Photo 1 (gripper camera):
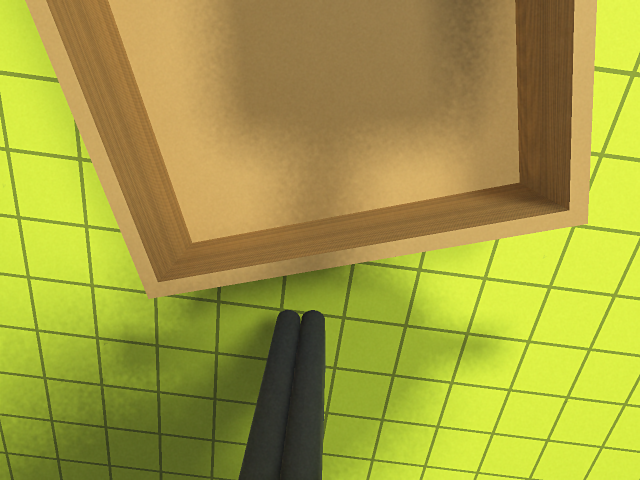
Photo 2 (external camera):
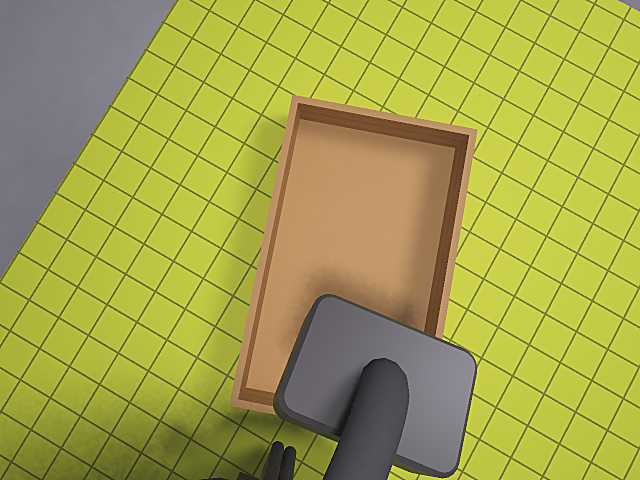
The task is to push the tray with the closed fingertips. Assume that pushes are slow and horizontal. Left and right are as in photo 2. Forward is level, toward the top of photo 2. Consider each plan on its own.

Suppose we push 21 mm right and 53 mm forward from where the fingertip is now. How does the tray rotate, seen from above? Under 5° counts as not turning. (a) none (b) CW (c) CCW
a

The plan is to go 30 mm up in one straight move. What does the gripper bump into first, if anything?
Nothing

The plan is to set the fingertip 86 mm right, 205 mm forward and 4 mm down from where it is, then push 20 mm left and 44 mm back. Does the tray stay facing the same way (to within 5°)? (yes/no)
yes

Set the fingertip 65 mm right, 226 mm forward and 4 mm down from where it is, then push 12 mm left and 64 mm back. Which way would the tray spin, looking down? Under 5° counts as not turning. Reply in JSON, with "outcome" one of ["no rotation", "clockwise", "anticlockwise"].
{"outcome": "no rotation"}

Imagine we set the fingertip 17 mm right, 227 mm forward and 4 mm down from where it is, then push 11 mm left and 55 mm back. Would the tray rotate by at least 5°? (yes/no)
yes

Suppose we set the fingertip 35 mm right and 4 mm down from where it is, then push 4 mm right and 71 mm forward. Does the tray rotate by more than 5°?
No

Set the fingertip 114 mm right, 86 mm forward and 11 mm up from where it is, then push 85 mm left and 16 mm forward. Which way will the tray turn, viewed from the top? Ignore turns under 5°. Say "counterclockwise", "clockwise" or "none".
clockwise

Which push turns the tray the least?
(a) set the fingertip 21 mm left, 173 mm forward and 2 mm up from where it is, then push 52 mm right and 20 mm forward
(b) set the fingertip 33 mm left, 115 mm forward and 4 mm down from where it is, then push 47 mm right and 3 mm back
(b)

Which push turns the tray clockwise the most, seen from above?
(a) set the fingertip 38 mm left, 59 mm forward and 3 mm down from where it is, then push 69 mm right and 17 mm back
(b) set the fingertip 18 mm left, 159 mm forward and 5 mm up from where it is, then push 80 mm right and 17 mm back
(b)
